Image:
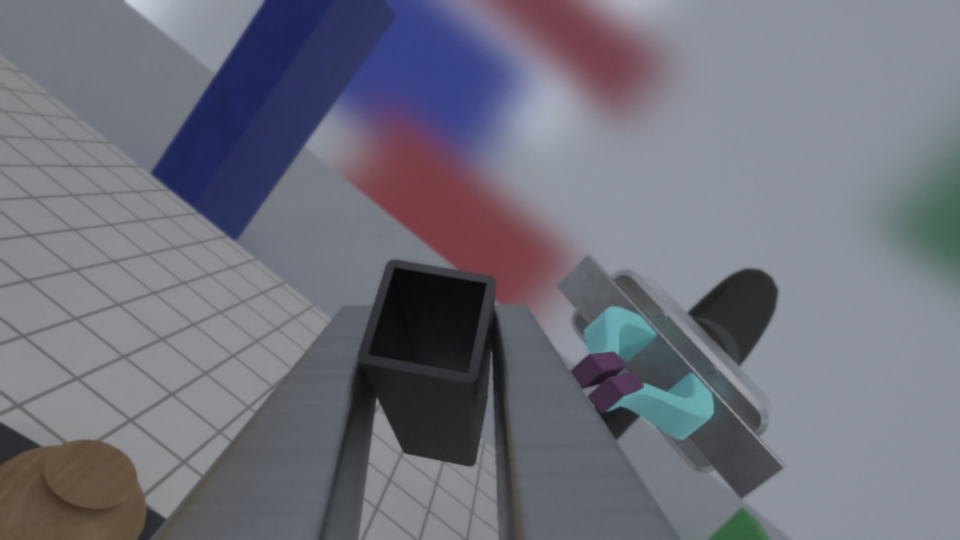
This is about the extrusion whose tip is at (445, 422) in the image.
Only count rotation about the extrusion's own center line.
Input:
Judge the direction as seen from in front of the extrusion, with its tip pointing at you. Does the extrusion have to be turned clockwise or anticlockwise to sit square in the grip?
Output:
Clockwise
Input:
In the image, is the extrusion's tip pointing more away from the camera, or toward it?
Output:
Away
